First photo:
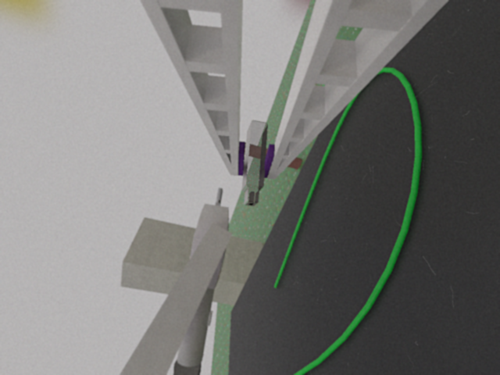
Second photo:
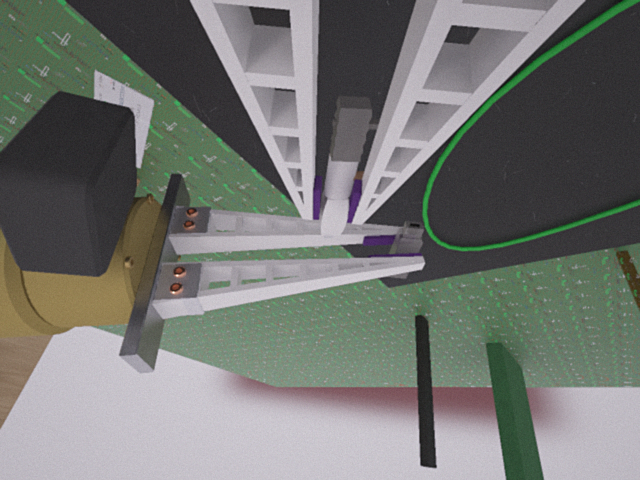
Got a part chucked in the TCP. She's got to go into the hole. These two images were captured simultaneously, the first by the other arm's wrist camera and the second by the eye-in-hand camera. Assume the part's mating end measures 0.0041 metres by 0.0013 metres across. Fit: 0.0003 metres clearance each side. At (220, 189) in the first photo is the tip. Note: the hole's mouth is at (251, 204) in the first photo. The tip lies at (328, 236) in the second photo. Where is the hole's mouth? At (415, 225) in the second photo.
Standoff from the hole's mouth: 6.4 mm
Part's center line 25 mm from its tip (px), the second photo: (336, 194)
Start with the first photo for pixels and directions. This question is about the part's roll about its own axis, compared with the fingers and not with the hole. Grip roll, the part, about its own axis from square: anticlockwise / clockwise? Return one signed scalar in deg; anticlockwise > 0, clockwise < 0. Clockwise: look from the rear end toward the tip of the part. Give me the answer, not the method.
9
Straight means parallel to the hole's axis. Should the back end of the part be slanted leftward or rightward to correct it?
It should be slanted rightward.
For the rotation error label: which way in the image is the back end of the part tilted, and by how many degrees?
Left, 4°
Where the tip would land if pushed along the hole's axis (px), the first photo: (223, 168)
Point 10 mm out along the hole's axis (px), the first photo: (249, 226)
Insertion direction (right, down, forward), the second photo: [-0.06, 0.62, 0.78]
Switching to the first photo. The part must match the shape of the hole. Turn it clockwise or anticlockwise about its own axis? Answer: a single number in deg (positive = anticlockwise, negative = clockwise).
-9
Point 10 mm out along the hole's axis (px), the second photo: (421, 209)
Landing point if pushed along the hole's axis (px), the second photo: (327, 246)
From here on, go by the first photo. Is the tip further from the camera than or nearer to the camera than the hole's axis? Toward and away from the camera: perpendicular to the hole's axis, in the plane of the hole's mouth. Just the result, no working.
Nearer
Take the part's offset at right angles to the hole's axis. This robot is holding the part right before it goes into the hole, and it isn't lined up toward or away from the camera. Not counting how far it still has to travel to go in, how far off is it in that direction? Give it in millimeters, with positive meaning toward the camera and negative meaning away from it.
+41.0 mm
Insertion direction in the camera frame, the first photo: [0.08, -0.95, 0.29]
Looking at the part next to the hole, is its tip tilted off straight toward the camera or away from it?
Its tip is tilted off toward the camera.
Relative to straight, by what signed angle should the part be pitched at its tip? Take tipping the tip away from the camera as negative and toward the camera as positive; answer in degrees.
-2°
